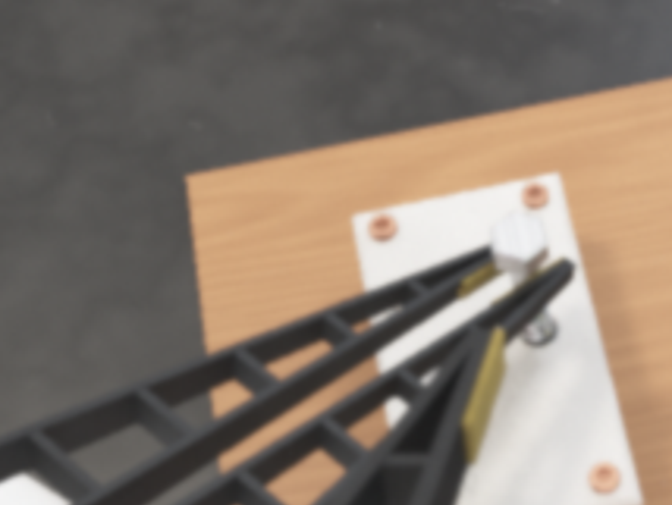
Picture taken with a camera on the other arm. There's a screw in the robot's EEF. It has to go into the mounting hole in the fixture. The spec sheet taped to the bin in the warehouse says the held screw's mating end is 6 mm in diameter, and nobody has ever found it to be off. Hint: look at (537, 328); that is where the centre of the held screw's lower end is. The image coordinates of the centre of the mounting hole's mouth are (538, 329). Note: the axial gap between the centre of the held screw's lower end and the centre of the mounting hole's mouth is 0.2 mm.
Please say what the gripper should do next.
It's lined up and straight, so push it straight in.
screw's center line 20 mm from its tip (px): (525, 272)
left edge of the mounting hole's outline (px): (521, 333)
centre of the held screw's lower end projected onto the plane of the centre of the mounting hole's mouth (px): (537, 329)
